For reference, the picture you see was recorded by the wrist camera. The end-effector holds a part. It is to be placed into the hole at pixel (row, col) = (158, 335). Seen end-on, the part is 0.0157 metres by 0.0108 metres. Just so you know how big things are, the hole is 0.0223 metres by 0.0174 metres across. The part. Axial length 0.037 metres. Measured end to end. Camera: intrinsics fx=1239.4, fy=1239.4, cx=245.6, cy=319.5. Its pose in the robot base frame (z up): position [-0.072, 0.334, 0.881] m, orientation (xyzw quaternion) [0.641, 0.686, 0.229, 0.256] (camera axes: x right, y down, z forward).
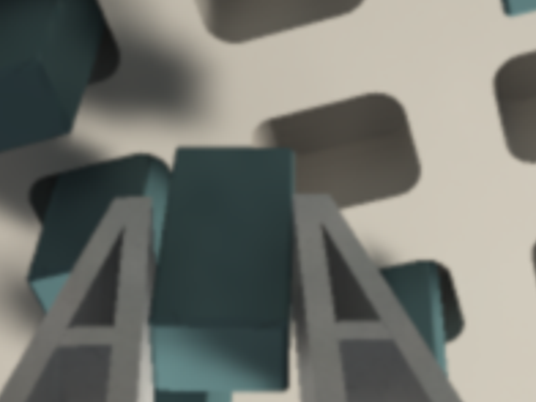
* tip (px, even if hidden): (234, 178)
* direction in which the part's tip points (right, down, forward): [0.04, -0.63, 0.78]
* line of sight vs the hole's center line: 32°
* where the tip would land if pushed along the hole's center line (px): (239, 137)
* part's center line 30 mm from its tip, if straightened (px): (218, 323)
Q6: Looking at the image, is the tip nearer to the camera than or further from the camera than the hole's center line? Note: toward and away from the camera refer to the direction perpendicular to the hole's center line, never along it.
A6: nearer
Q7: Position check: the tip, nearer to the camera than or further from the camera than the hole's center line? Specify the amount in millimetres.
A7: nearer, 2.4 mm
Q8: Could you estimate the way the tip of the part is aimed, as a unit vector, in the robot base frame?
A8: [0.02, -0.02, -1.00]
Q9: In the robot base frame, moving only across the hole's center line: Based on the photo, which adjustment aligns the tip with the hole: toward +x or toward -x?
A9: +x
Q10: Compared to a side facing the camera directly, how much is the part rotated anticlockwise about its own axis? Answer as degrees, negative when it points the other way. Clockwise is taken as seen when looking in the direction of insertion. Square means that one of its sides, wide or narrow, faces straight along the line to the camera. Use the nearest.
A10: 5
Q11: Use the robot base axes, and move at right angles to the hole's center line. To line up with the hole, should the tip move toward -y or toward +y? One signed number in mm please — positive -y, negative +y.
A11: -13.7
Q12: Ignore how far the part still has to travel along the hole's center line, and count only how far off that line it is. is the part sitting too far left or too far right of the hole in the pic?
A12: too far left
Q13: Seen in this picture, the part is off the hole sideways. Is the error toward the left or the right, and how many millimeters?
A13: Toward the left, 13.7 mm
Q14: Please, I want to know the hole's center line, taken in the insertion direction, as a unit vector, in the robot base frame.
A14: [0.00, 0.00, -1.00]
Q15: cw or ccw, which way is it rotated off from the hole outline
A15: cw
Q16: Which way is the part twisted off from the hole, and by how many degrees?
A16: Clockwise, 18°
